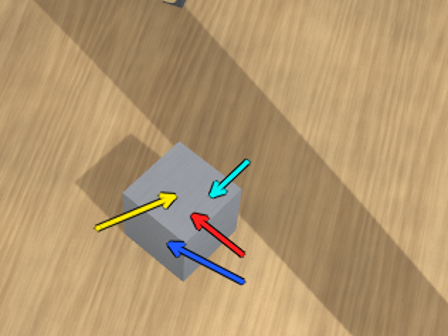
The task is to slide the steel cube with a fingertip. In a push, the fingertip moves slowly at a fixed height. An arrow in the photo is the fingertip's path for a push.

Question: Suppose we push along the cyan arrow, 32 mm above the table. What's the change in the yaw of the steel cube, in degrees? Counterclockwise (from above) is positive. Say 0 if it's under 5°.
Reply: -24
